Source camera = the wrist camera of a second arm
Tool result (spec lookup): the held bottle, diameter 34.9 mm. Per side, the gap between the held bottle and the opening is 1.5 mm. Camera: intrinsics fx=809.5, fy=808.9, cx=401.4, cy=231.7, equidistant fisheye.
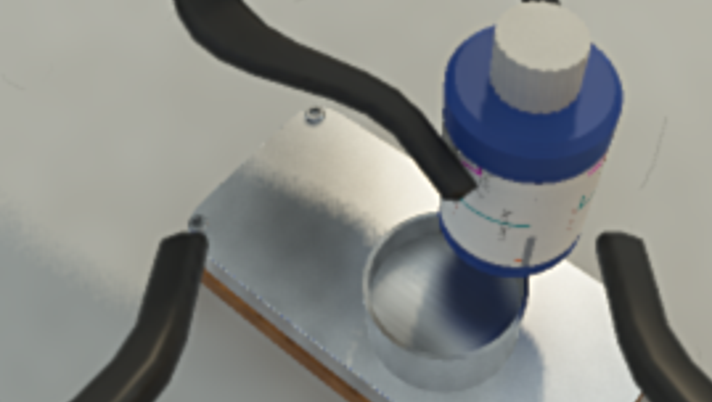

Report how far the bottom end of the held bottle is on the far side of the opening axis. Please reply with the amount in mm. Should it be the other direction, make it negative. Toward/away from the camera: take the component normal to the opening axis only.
+16

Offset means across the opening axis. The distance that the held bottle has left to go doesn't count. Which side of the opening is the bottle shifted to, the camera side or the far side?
The far side, 16 mm.

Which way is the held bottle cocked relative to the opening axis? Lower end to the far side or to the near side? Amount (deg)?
0 degrees

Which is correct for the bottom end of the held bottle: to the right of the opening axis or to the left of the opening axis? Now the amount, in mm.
13 mm right

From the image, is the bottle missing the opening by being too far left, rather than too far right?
No

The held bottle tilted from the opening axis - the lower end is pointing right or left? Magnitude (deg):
0 degrees

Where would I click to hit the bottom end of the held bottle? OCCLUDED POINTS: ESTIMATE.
(509, 217)

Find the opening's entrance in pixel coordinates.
(446, 282)

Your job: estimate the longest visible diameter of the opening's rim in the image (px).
156

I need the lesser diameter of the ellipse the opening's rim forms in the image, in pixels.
139

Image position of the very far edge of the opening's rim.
(456, 216)

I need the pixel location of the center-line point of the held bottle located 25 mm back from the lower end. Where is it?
(521, 158)

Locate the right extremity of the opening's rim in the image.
(523, 293)

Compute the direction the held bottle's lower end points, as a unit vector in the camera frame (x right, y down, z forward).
[0.02, 0.50, 0.87]

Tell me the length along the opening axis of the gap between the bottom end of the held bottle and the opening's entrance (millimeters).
8

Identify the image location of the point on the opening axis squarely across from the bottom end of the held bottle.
(447, 267)

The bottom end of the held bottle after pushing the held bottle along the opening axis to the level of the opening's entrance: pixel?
(506, 233)
